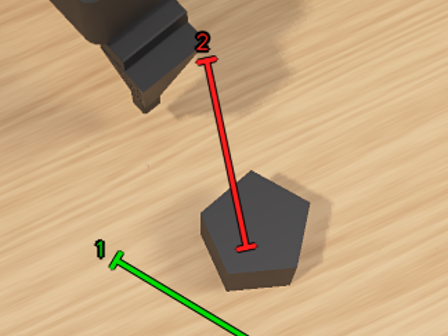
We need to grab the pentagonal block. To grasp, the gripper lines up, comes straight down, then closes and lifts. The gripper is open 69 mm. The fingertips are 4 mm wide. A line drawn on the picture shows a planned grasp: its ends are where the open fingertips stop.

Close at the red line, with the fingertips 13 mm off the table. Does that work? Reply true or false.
false
